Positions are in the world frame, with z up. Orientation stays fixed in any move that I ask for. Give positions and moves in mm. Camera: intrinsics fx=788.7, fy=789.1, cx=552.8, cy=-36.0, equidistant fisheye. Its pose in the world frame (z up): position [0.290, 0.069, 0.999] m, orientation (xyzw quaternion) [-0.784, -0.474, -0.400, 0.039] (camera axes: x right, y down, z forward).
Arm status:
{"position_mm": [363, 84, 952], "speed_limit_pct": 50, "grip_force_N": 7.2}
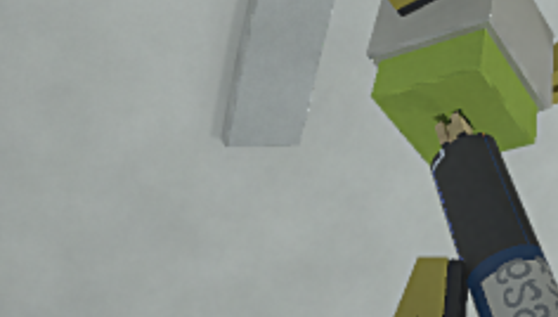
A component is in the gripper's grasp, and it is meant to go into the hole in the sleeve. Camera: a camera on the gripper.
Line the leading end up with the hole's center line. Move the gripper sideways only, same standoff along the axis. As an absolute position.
[364, 84, 952]
